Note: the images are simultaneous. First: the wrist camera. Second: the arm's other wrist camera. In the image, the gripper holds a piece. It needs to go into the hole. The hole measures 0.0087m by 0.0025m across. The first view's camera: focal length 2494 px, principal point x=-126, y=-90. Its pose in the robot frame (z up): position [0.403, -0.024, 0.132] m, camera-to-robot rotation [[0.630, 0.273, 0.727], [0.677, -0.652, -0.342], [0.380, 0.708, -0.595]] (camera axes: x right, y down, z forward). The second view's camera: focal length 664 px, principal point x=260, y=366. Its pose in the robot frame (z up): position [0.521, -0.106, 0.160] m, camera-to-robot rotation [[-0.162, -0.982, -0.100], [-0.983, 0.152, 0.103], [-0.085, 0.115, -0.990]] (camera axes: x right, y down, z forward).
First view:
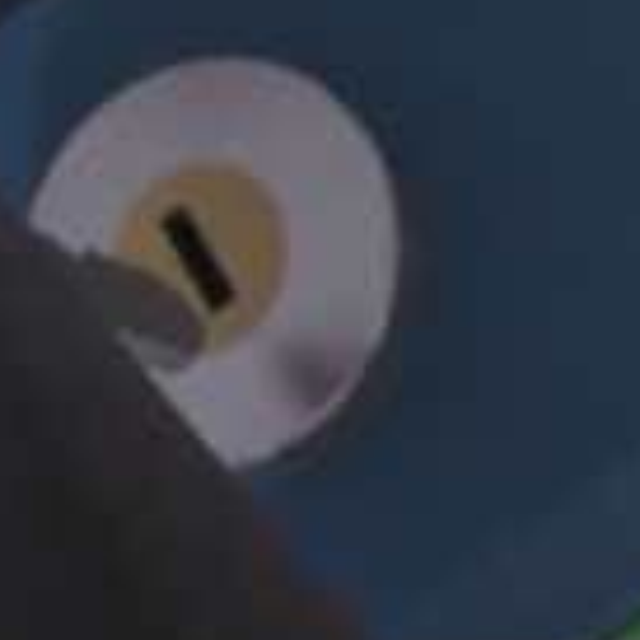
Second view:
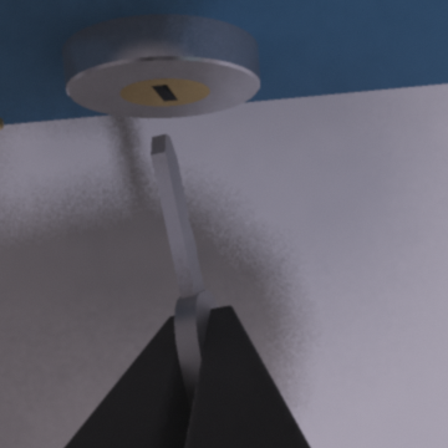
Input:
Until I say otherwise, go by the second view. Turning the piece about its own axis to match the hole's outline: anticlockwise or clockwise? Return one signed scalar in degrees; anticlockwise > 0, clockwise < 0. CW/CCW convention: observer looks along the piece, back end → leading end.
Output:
-2.3
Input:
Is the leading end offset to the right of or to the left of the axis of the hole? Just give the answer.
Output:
left
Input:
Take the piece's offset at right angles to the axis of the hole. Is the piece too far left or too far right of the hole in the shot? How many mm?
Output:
Left, 1.2 mm
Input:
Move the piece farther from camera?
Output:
Yes
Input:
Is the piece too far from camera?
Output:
No
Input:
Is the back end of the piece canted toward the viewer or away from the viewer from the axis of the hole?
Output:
away
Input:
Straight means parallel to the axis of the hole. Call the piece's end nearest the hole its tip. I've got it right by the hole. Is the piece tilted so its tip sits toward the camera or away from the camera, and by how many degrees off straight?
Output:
Tip toward the camera, 2.4°
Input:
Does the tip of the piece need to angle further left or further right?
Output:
Further right
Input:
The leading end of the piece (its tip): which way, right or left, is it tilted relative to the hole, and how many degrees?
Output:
Left, 7.5°
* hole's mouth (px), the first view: x=197, y=258
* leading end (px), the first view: x=187, y=326
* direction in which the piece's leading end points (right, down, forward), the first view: [0.67, 0.31, 0.68]
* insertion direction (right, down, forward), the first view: [0.56, 0.33, 0.76]
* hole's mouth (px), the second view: x=165, y=93
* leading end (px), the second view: x=161, y=136
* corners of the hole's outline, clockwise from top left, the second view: x=151, y=85, x=166, y=84, x=178, y=100, x=163, y=101
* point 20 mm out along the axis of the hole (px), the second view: x=175, y=219
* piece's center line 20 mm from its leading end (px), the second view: x=188, y=268
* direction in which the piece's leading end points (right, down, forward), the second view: [-0.19, -0.97, -0.17]
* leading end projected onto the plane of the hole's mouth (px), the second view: x=156, y=77
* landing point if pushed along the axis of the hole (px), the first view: x=243, y=351
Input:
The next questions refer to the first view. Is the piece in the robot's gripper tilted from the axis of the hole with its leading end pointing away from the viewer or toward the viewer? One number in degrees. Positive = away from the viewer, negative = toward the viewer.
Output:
-7.0
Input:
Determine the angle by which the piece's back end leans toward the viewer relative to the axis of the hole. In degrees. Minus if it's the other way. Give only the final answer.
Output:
-7.0
